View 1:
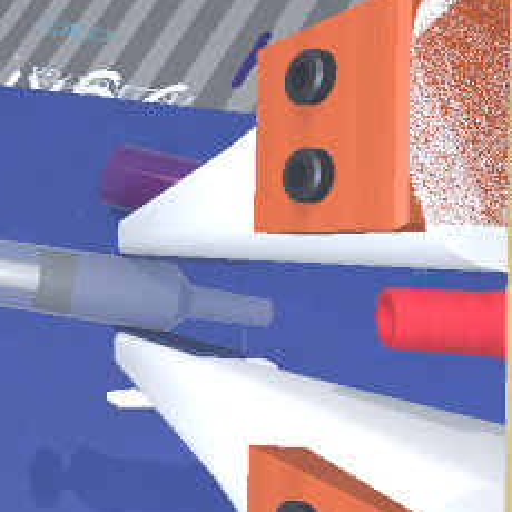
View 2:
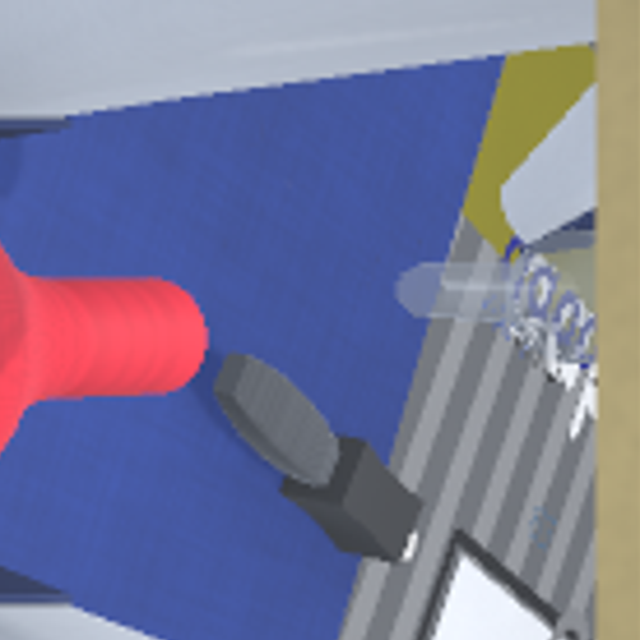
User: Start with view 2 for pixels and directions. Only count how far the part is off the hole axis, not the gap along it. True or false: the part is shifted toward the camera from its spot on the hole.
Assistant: True
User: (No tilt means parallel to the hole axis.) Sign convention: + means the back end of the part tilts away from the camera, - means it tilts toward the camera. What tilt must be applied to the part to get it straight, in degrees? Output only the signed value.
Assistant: +11.2
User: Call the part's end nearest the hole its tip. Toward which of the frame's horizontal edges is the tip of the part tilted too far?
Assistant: Toward the top edge
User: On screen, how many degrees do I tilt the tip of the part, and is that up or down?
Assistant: 2.6°, down
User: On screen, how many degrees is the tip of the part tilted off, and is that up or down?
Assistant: 2.6°, up
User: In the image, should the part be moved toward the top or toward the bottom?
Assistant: Bottom
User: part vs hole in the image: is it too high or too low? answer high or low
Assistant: high
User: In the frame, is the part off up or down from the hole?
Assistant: up
